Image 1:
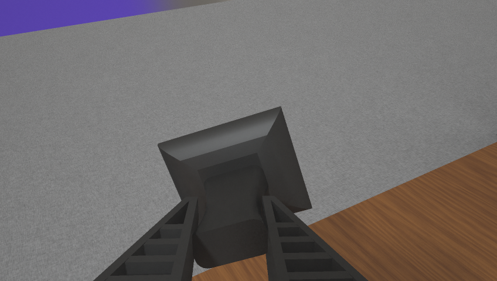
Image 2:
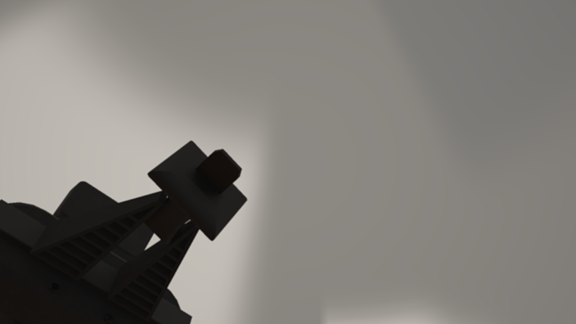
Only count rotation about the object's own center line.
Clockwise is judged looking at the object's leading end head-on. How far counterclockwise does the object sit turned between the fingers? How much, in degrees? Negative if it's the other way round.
-19
